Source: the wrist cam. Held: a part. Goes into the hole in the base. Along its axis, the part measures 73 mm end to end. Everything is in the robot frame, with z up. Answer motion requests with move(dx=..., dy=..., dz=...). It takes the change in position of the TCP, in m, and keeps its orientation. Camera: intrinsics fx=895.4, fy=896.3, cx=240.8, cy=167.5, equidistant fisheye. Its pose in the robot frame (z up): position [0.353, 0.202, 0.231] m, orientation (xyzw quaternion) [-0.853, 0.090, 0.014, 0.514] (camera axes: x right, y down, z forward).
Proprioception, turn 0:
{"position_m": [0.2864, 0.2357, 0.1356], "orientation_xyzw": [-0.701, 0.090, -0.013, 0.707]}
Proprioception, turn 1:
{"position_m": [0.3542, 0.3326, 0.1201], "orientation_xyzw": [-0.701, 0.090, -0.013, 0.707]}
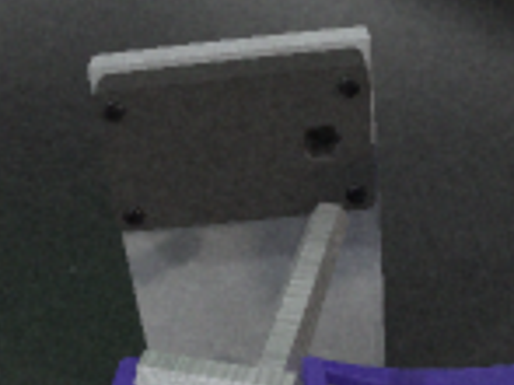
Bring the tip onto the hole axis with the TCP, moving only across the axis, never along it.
move(dx=0.0002, dy=0.0000, dz=0.0072)
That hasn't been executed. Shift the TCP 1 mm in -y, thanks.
move(dx=0.0000, dy=-0.0010, dz=0.0000)
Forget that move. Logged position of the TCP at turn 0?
[0.2864, 0.2357, 0.1356]
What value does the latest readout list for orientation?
[-0.701, 0.090, -0.013, 0.707]
